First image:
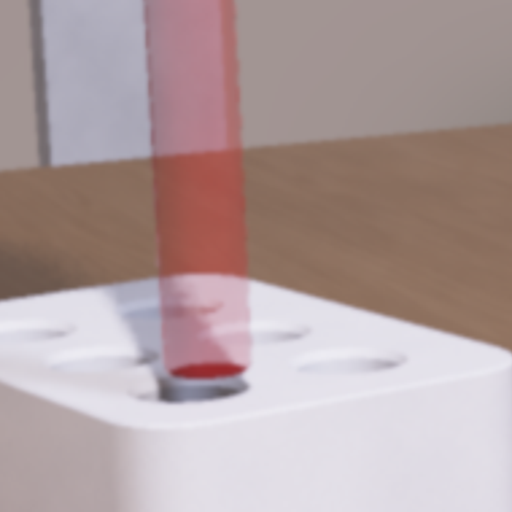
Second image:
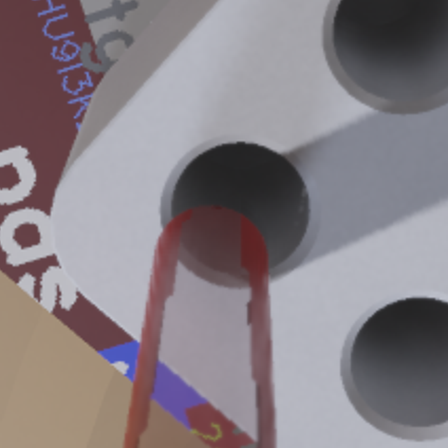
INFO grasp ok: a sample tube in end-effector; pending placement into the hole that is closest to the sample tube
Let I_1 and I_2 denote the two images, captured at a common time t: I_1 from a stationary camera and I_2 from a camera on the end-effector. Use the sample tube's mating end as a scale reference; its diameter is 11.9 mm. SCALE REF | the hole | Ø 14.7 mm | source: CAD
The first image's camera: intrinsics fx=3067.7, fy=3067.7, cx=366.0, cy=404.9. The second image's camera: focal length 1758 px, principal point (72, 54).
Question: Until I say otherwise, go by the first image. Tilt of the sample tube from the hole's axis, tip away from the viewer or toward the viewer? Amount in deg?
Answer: 0°
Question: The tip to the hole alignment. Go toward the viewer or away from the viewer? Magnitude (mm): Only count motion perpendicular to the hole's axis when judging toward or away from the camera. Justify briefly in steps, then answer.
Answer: The first image: tip at (208, 371), hole at (189, 389)
The second image: tip at (211, 257), hole at (240, 212)
Let g be the gap along the axis, d the offset away from the first image's camera, and s the offset to the right in the first image
s ≈ 2.7 mm
In the first image it looks 2.3 mm out along the axis: 0.97 g + 0.22 d = 2.3
In the second image it looks -3.0 mm across the axis (right is positive): 0.94 d + 0.34 s = -3.0
Solving: g = 3.3 mm, d = -4.2 mm
Answer: Away, 4.2 mm
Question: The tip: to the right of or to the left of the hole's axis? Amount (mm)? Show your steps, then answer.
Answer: Tip at (208, 371), hole at (189, 389)
Gap along the axis ≈ 3.3 mm
Pushed straight in, it lands at (209, 394)
Its miss has a component of 20.4 px to the right
Scale that way ≈ 7.42 px/mm
Offset = 20.4 / 7.42 = 2.7 mm
Answer: Right, 2.7 mm
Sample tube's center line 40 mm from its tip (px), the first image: (193, 73)
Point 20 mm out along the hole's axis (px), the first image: (181, 244)
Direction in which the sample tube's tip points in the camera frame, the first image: [0.04, 0.97, 0.23]
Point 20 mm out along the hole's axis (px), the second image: (240, 271)
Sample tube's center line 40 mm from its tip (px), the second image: (202, 407)
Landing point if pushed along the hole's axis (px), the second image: (211, 248)
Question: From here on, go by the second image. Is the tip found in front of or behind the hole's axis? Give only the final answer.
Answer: Behind
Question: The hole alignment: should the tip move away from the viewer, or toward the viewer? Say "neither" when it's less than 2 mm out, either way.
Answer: Toward
